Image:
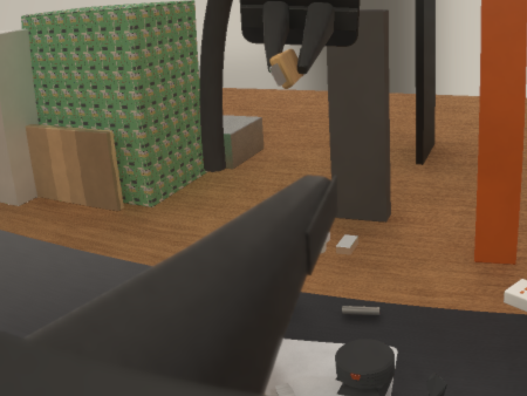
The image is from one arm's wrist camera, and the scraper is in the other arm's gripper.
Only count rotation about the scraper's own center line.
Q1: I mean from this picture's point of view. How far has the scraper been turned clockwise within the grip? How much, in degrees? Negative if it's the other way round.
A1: -29

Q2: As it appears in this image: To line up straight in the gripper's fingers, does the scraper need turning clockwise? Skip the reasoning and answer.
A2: Yes

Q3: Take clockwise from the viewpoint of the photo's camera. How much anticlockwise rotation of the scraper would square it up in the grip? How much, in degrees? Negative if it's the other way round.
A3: -29
